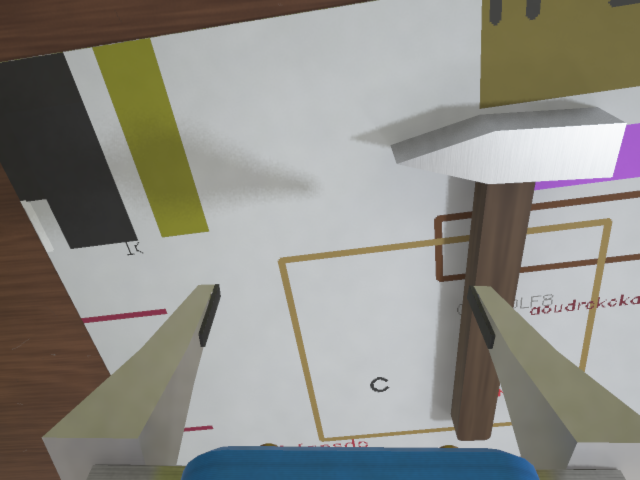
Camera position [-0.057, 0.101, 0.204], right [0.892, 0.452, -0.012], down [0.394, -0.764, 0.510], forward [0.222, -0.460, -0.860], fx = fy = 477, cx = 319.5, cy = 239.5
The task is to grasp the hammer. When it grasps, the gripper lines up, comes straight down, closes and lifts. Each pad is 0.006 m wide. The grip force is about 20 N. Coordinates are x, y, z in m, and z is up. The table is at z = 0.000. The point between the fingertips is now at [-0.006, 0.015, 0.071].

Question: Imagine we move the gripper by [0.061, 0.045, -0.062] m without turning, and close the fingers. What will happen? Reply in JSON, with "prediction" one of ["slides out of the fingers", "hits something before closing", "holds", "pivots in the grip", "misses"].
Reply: {"prediction": "holds"}

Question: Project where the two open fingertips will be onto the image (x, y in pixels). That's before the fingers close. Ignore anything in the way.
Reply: [410, 184] and [604, 185]

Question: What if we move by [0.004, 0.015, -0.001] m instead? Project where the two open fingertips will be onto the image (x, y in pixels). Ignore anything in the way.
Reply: [247, 260] and [503, 262]

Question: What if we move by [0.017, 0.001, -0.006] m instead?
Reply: [269, 295] and [505, 296]

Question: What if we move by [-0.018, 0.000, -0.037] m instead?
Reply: [195, 218] and [407, 218]

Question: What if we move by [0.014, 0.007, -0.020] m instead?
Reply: [269, 260] and [494, 261]
